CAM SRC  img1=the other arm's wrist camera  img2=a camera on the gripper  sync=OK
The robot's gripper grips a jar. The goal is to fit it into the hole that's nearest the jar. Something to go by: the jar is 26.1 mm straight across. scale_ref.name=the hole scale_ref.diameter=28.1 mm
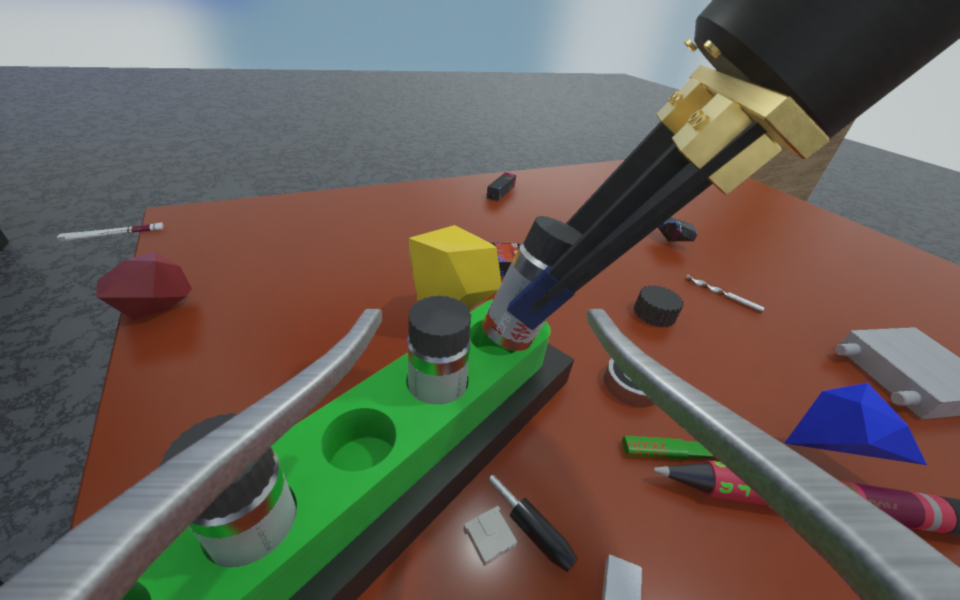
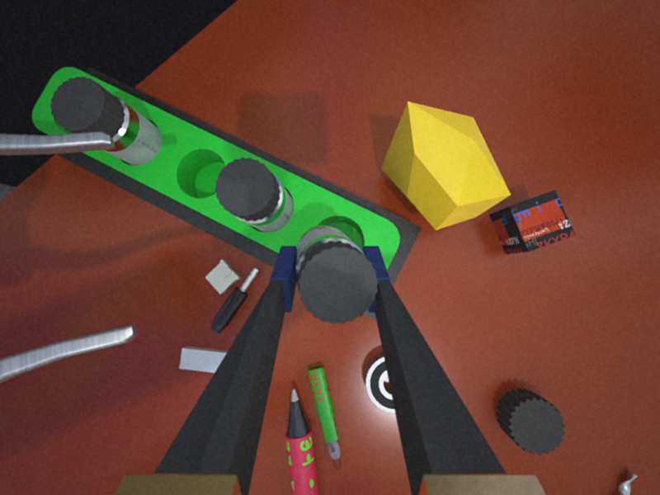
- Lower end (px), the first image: (505, 335)
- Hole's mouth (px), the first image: (496, 335)
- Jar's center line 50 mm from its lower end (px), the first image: (552, 248)
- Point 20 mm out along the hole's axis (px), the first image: (500, 305)
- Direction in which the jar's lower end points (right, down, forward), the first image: [-0.38, 0.78, 0.49]
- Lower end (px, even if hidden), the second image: (323, 250)
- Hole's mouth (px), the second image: (337, 241)
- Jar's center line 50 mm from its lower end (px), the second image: (335, 278)
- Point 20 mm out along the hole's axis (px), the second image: (336, 237)
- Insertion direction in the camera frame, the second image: [0.05, 0.09, 0.99]
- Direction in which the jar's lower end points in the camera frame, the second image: [-0.10, -0.18, 0.98]
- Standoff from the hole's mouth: 8.2 mm
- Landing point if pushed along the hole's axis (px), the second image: (324, 251)
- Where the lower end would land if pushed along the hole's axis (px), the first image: (503, 347)

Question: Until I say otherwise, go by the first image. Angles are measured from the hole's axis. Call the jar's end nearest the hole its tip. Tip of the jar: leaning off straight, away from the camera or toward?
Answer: Toward

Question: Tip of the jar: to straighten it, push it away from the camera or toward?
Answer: Away

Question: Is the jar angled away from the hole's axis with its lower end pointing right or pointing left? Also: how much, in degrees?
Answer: Left, 16.1°

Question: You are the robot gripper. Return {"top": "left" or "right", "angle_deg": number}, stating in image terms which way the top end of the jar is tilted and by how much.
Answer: {"top": "right", "angle_deg": 16.1}

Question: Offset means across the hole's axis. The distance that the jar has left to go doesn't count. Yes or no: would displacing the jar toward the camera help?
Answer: No
